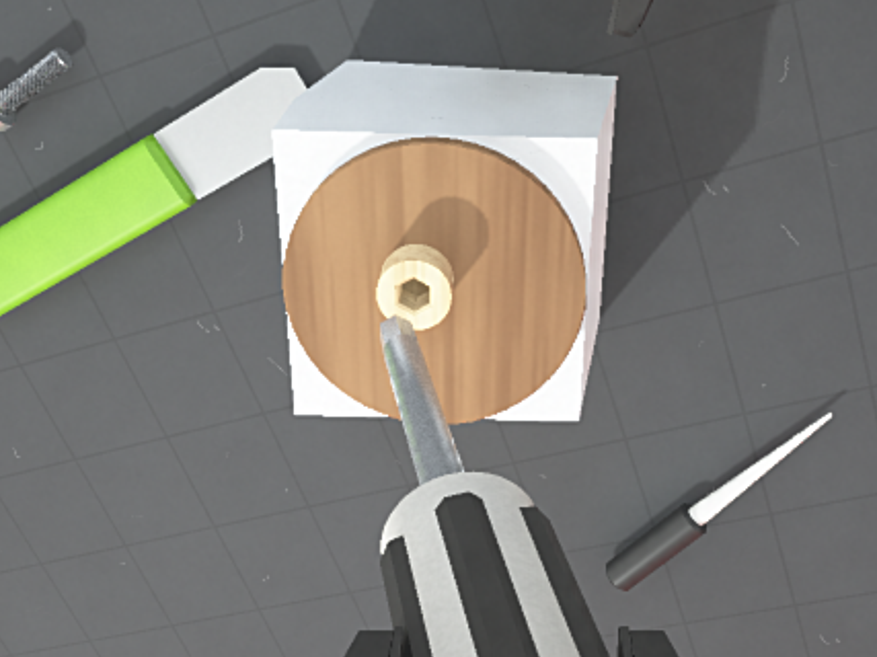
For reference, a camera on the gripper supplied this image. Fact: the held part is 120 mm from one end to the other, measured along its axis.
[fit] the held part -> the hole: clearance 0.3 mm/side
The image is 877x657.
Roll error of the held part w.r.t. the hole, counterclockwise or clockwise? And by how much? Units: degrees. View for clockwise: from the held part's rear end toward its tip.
counterclockwise, 2°
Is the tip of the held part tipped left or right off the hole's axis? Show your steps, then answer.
Tip at [395, 330]
50 mm back along its center line: [435, 457]
If it were straight, that would be at [367, 458]
The difference has a component of 66.3 px right
At about 6.11 px/mm, that's 66.3 / 6.11 = 10.9 mm
Its rear end leans asin(10.9 / 50) = 13° that way, so its tip points left
Answer: left
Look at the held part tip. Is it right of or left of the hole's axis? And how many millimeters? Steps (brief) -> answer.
Tip at [395, 330], hole at [414, 295]
Gap along the axis ≈ 18.0 mm
Pushed straight in, it lands at [403, 295]
Its miss has a component of 11.0 px left
Scale that way ≈ 4.64 px/mm
Offset = 11.0 / 4.64 = 2.4 mm
Answer: left, 2.4 mm
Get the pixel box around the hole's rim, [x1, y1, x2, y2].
[397, 279, 430, 311]
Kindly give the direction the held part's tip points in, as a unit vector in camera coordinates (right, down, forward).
[-0.22, -0.50, 0.84]
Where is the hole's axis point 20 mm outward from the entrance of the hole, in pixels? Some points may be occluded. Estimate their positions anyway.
[406, 334]
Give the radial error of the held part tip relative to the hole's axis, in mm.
2.4 mm
